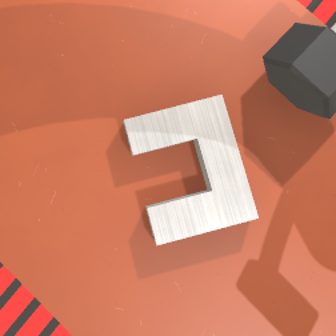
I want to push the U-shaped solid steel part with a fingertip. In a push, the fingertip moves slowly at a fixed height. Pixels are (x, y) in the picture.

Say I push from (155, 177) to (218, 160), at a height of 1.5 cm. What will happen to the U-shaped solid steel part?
It slides along with almost no turn.
